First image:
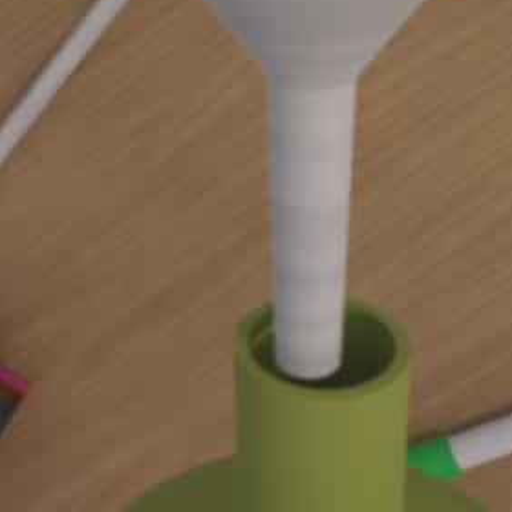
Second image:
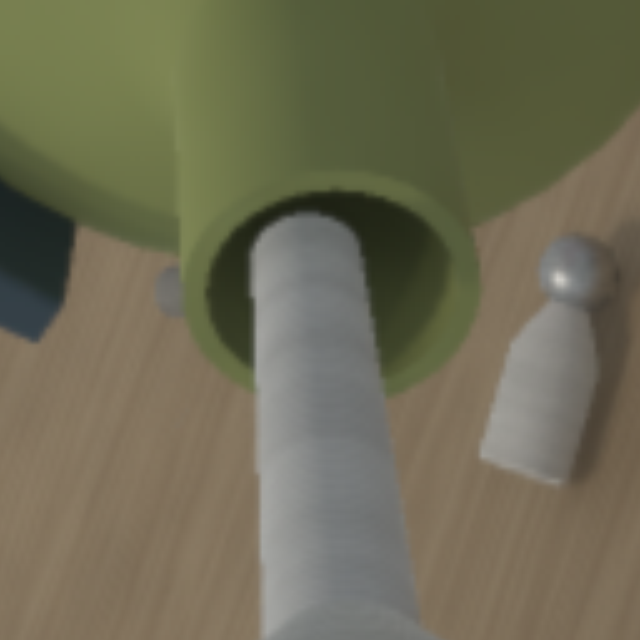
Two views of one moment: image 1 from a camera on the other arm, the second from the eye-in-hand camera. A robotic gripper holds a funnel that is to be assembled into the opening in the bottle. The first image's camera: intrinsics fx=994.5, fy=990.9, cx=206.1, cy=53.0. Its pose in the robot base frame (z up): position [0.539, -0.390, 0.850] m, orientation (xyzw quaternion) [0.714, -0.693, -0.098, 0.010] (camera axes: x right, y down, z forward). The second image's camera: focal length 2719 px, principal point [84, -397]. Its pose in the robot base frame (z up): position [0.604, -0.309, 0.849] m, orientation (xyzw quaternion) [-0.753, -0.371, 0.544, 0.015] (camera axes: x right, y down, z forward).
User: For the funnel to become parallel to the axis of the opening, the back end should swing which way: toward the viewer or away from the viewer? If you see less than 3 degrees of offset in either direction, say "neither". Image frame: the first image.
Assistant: neither

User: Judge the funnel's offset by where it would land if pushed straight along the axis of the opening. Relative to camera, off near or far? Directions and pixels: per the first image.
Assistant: Near

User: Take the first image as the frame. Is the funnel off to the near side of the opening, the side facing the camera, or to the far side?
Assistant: near

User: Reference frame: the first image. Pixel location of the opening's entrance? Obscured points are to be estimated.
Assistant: [321, 342]

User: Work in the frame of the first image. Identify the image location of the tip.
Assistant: [307, 357]

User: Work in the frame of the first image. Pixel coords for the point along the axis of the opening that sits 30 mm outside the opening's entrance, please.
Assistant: [325, 61]

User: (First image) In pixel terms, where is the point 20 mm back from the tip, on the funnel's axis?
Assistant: [309, 173]

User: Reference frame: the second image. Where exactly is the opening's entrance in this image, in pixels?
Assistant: [331, 292]

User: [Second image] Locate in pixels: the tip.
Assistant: [306, 257]

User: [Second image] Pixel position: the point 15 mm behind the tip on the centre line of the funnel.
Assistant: [324, 442]

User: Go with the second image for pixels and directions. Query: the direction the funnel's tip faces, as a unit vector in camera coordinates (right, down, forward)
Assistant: [0.01, -0.44, 0.90]

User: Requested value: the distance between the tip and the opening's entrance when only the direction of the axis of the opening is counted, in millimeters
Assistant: 0.2 mm

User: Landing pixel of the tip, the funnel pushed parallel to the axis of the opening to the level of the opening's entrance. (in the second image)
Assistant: [306, 255]

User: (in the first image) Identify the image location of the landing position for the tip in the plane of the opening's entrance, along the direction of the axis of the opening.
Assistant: [307, 358]
